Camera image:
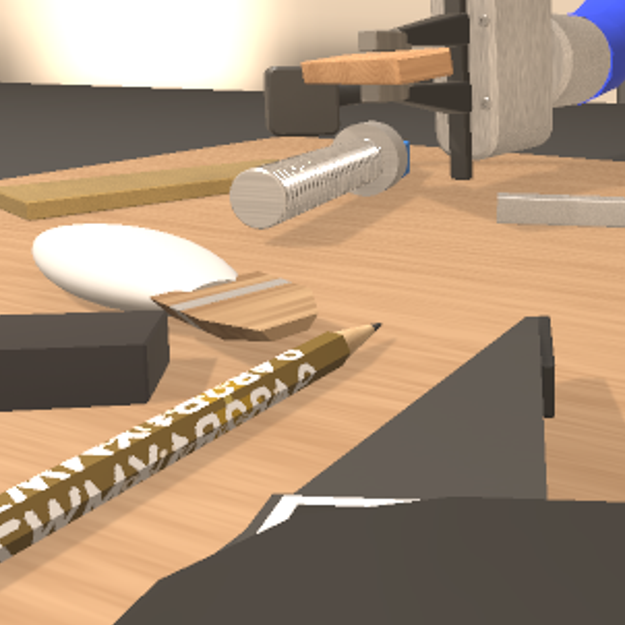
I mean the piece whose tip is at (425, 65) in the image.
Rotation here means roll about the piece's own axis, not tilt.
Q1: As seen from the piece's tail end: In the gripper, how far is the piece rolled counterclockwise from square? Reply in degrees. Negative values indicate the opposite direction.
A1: -7

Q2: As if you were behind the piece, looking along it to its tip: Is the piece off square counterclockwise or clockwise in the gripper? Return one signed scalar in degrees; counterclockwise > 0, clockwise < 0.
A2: -7

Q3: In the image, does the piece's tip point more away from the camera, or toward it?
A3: toward

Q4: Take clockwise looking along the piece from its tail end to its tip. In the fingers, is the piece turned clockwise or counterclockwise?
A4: clockwise
